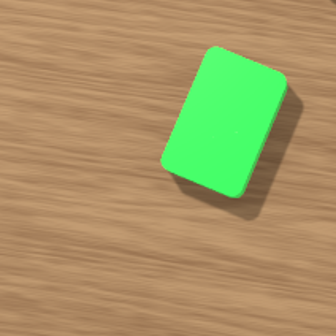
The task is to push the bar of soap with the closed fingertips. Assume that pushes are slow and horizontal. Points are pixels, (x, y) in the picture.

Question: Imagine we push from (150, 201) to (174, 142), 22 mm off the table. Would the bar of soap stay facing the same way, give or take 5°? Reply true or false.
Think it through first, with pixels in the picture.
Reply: In the picture, it goes mostly up.
The center of mass is at (225, 123).
The push's line passes left of the center of mass.
Pushing up, left of the center of mass, turns it clockwise.
Answer: false
